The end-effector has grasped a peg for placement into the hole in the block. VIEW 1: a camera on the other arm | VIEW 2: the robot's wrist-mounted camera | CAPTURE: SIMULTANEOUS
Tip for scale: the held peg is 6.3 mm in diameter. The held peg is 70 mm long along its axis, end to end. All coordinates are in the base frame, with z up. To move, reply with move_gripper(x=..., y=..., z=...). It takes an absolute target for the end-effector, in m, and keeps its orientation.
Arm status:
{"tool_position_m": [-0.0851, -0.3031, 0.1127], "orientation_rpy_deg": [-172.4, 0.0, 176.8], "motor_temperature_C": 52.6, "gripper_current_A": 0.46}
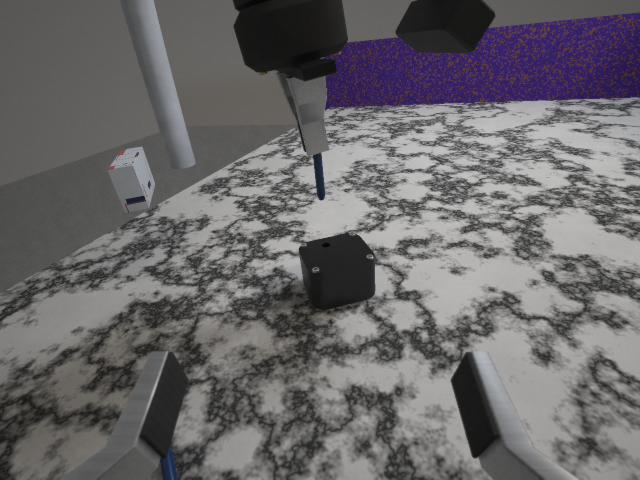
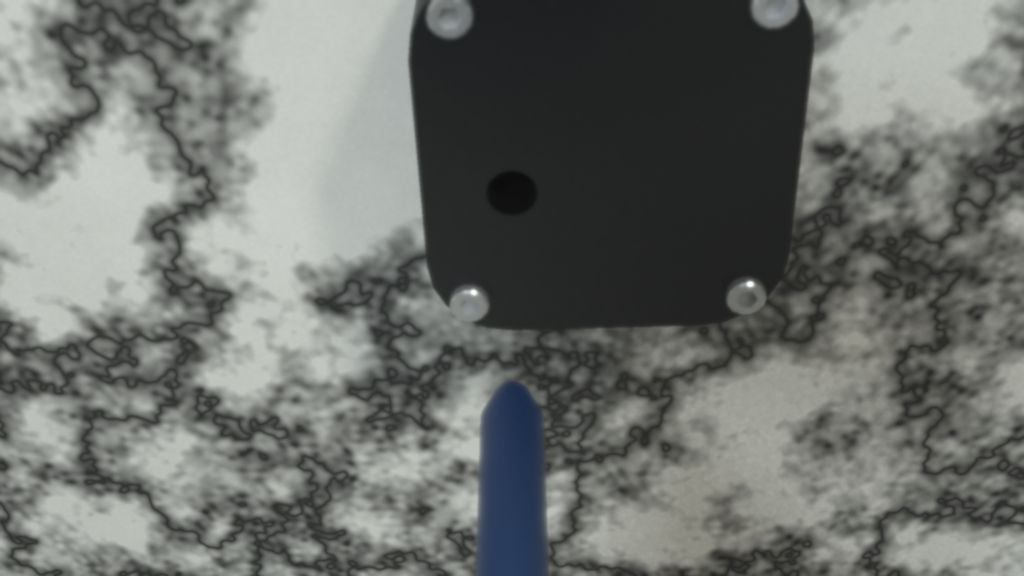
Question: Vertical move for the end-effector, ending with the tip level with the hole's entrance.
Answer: move_gripper(x=-0.0851, y=-0.3031, z=0.0721)
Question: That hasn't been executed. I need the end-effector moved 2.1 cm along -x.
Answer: move_gripper(x=-0.1061, y=-0.3031, z=0.1127)
